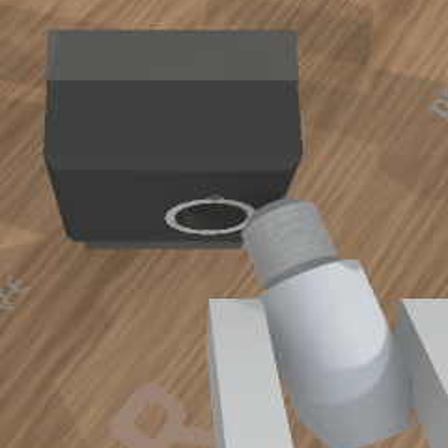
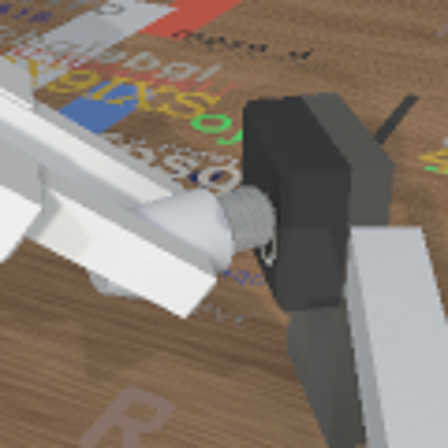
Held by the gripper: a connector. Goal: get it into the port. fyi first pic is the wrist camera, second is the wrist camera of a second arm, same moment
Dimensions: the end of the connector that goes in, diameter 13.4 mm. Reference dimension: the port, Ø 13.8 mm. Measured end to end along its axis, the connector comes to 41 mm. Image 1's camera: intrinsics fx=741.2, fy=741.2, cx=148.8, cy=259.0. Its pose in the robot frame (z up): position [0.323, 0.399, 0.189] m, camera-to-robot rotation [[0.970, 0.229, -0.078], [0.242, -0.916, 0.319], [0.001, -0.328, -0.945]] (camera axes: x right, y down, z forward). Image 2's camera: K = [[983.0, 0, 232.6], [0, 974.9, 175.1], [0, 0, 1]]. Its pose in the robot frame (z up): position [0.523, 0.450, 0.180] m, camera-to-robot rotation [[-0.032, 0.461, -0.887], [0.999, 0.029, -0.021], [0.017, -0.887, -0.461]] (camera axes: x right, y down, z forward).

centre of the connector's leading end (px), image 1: x=273, y=210
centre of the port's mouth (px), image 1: x=210, y=217
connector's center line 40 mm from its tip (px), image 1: x=370, y=434
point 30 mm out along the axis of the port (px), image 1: x=215, y=376
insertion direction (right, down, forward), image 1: [0.00, -0.94, 0.33]
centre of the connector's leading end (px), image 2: x=264, y=212
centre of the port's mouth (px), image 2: x=265, y=230
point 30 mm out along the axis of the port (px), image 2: x=140, y=242
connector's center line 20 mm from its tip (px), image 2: x=185, y=236
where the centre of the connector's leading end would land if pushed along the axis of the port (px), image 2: x=277, y=211
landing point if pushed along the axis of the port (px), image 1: x=272, y=194

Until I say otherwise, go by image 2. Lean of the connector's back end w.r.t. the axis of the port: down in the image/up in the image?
down

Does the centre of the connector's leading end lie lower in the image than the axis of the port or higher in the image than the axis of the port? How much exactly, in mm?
higher, 4 mm

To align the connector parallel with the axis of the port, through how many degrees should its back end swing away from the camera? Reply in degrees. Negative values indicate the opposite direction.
16

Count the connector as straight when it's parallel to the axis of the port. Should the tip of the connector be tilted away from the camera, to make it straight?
No

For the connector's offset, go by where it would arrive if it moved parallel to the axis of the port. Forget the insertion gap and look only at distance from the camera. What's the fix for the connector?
Move it away from the camera.

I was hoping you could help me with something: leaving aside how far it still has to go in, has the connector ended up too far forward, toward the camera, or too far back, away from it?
forward

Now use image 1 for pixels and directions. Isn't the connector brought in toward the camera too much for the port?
Yes

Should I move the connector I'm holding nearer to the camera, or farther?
I should move it farther.

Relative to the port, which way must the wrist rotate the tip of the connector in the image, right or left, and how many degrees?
Right, 19 degrees

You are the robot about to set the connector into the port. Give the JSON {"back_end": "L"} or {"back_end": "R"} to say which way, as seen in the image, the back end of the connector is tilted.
{"back_end": "R"}
